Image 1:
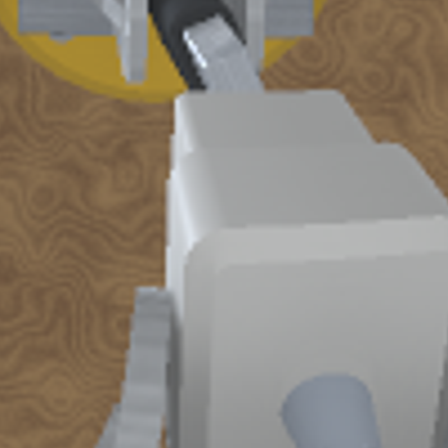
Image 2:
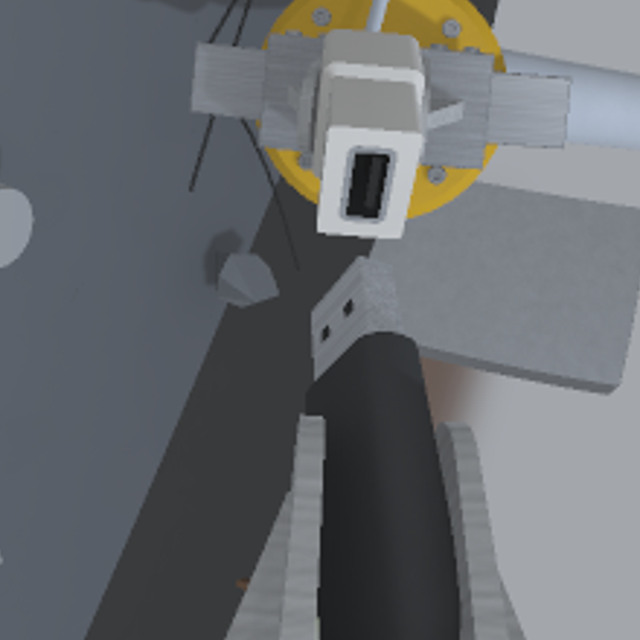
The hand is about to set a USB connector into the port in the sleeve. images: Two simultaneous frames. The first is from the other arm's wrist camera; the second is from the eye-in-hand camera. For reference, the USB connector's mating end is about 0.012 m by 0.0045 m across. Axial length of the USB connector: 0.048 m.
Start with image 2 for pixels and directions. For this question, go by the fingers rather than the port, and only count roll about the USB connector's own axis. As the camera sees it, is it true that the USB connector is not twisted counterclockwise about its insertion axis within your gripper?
Yes
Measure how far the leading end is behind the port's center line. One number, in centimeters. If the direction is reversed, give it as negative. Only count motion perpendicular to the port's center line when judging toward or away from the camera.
-0.12
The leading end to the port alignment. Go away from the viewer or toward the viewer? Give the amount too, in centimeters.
0.12 cm away
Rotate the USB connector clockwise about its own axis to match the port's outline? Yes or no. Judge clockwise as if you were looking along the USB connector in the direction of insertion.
no
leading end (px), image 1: (247, 108)
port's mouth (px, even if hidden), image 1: (254, 209)
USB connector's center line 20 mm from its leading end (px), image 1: (205, 47)
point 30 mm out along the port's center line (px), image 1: (212, 85)
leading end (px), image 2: (349, 289)
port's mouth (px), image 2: (367, 186)
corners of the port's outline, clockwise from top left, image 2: (355, 151), (390, 154), (378, 218), (345, 216)
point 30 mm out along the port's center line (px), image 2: (368, 356)
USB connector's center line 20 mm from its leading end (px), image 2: (366, 432)
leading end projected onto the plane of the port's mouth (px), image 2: (351, 180)
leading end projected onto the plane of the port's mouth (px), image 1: (285, 198)
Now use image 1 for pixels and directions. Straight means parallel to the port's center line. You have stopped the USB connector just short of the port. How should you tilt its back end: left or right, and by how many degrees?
Right, 5°
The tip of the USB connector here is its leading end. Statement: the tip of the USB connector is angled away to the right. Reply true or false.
true
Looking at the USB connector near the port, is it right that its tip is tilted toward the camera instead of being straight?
No
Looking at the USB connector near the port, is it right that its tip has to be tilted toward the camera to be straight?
Yes
